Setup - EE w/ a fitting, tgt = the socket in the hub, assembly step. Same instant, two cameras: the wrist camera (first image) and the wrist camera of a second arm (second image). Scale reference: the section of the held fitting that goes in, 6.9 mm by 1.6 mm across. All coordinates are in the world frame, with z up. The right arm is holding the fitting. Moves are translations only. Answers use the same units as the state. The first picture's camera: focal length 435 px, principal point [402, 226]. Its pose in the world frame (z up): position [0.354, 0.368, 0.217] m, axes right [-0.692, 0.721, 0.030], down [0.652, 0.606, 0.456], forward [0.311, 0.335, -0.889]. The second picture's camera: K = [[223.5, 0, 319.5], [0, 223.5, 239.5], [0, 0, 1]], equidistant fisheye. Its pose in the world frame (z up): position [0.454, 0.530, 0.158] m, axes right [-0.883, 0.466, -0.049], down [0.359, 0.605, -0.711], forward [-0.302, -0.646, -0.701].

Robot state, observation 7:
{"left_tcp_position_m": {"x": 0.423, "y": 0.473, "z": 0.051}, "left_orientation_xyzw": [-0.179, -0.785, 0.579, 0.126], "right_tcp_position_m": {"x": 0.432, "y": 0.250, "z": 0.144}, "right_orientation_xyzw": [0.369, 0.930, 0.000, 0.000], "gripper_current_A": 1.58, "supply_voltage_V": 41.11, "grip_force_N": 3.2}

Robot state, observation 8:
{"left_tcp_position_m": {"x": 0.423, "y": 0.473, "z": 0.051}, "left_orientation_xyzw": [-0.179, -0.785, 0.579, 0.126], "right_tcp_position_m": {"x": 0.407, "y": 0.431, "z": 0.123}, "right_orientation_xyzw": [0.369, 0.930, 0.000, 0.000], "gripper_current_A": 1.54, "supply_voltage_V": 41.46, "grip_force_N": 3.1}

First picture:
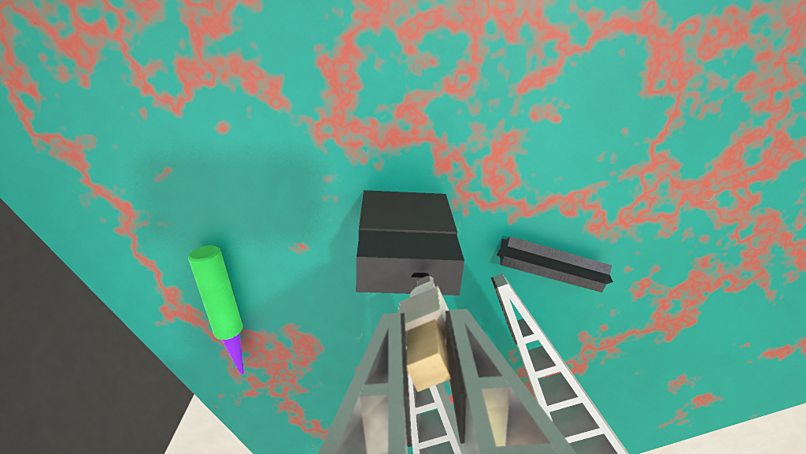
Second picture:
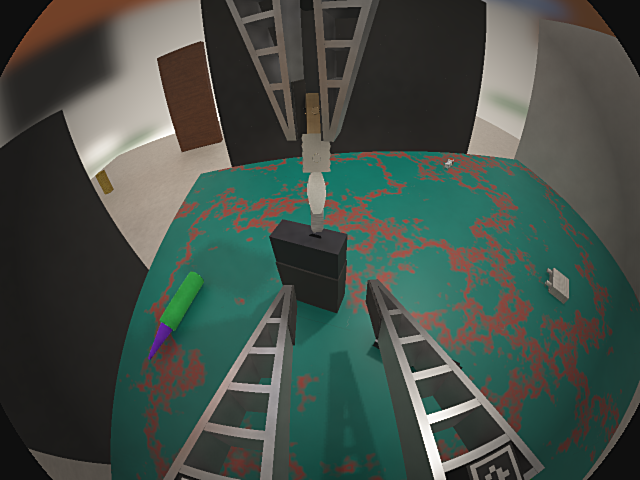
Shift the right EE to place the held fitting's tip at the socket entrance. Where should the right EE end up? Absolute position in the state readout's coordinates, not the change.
{"x": 0.408, "y": 0.431, "z": 0.120}
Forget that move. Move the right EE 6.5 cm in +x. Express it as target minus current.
{"x": 0.065, "y": 0.000, "z": 0.000}
